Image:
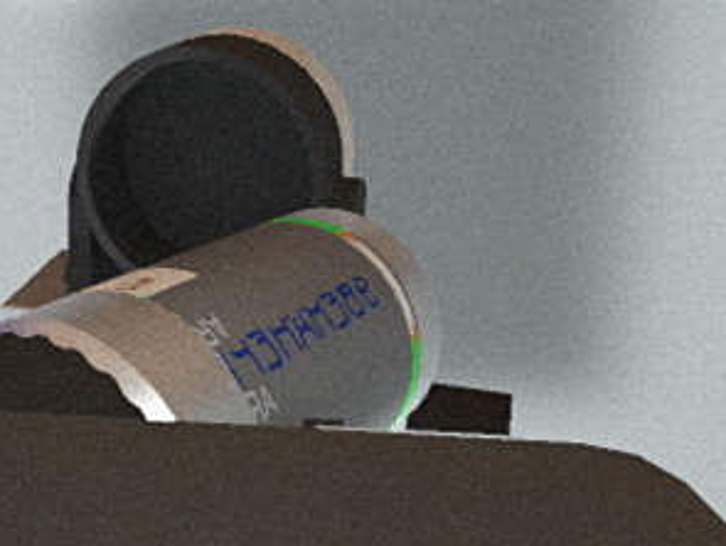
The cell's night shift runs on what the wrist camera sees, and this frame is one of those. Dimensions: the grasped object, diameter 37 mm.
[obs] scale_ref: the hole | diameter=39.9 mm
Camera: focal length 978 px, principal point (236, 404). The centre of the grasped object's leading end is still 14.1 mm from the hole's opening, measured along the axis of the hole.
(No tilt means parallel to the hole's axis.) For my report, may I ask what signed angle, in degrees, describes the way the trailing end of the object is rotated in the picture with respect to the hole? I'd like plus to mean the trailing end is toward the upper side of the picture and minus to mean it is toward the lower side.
+3°

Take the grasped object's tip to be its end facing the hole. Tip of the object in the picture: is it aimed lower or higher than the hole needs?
lower

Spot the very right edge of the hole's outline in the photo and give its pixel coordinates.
(312, 191)

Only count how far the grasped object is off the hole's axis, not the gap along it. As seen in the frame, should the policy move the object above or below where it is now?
Above

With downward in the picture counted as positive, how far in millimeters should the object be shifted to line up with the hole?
-17.0 mm

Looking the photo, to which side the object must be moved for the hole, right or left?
Left

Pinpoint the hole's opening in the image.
(197, 183)

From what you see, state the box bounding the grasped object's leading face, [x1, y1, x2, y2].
[247, 219, 433, 419]

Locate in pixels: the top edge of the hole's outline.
(194, 60)

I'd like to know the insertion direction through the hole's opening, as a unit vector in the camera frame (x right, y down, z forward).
[0.26, -0.44, 0.86]

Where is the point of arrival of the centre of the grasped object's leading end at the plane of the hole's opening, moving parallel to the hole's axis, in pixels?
(349, 292)

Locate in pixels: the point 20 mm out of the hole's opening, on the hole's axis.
(158, 215)

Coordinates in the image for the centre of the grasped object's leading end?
(335, 322)

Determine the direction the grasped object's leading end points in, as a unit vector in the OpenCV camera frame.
[0.53, -0.33, 0.78]

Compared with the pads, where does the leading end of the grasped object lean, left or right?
right

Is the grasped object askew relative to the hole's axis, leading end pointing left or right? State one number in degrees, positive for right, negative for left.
17

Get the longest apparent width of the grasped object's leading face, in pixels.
207 px

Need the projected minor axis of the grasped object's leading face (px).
178 px

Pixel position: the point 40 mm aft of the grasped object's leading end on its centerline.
(193, 407)

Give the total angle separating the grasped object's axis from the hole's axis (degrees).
17°
